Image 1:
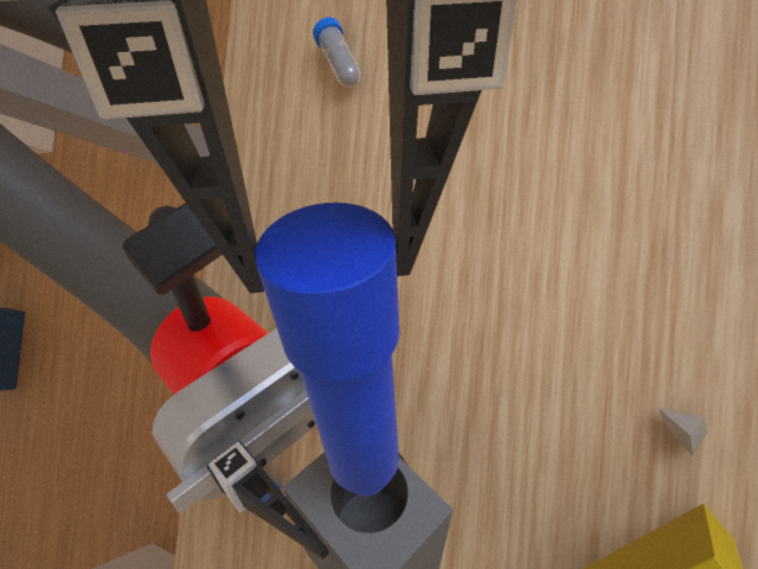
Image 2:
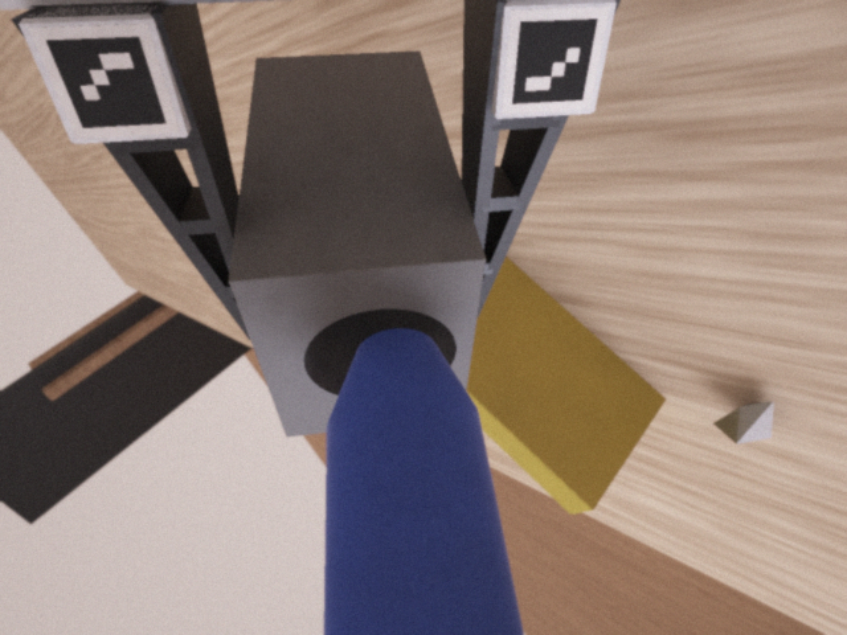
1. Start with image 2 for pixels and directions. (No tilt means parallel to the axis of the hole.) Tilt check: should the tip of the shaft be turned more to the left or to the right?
left
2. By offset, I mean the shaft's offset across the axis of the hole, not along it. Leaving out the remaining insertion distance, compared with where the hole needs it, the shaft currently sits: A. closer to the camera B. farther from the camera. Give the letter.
A
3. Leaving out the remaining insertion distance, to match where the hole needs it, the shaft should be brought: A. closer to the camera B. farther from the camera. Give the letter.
B
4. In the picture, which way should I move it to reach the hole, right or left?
left
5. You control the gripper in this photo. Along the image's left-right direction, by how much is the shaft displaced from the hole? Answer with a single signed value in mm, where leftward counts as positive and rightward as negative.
-3 mm
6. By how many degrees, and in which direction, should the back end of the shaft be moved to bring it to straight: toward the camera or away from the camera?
2°, away from the camera
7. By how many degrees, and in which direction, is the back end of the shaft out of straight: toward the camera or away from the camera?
2°, toward the camera
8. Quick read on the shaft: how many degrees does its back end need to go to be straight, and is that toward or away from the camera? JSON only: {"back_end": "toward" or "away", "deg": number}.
{"back_end": "away", "deg": 2}
